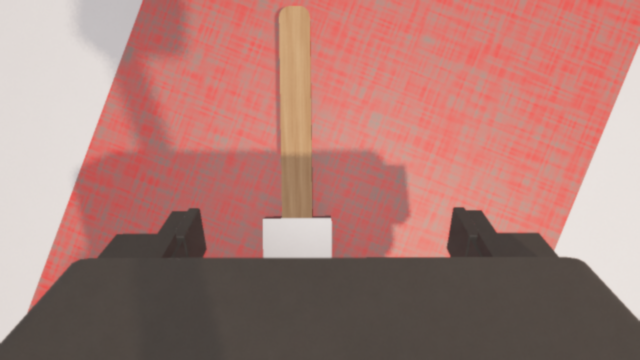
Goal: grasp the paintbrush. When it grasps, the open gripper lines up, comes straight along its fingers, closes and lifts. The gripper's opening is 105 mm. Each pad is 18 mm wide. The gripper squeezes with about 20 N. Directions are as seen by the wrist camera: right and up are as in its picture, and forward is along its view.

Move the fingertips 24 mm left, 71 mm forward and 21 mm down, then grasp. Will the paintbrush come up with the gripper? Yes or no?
Yes

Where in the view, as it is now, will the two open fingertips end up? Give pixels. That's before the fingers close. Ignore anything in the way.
(197, 248) and (370, 248)

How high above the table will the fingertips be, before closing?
9 mm

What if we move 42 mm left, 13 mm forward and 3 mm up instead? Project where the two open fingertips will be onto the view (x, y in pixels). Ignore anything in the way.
(122, 218) and (349, 217)

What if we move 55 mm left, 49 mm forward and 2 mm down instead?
(130, 222) and (320, 221)
